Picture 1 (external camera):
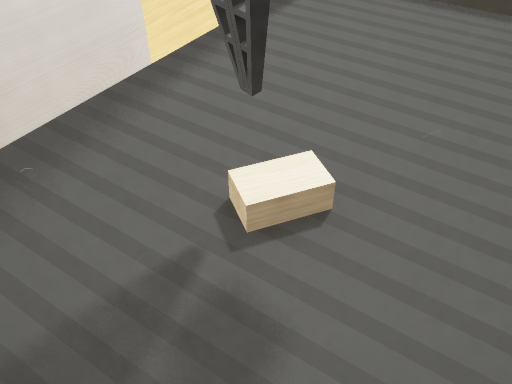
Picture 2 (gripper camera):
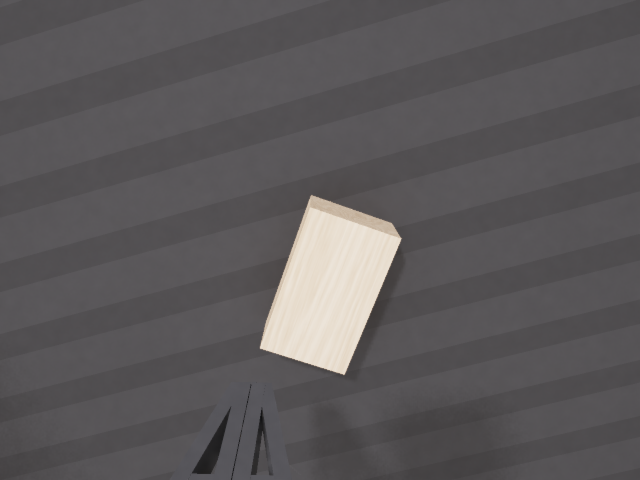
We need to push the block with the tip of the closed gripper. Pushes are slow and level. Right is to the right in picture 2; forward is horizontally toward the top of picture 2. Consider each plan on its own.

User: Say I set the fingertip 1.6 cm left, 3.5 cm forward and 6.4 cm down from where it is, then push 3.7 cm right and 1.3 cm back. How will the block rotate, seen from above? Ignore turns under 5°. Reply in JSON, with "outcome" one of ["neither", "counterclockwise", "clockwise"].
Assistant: {"outcome": "clockwise"}

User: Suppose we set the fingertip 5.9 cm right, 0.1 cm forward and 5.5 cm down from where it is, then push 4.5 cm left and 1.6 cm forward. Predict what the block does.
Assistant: It slides, and turns counterclockwise by about 45° (seen from above).

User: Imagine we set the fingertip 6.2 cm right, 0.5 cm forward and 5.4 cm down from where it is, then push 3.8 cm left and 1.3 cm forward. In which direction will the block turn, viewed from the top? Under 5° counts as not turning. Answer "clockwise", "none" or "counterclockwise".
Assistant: counterclockwise

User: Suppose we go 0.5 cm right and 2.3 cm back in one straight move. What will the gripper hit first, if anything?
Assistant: Nothing

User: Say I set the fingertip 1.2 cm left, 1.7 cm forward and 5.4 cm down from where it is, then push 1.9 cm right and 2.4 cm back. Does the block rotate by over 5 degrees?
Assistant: Yes

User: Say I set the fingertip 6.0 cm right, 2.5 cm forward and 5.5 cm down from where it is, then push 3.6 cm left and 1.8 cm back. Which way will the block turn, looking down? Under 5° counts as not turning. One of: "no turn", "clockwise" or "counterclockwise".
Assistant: counterclockwise

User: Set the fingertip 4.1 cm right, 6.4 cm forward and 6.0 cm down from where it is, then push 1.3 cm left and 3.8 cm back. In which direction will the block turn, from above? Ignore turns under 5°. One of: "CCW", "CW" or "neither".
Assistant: neither

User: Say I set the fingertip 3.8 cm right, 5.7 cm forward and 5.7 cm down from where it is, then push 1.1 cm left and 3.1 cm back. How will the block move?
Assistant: It slides along with almost no turn.

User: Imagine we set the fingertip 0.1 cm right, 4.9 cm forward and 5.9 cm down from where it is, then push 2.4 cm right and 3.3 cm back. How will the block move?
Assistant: It slides, and turns clockwise by about 30° (seen from above).

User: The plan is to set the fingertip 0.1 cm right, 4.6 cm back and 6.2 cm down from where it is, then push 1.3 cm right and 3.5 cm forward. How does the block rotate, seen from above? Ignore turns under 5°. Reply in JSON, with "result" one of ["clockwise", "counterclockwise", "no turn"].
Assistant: {"result": "no turn"}
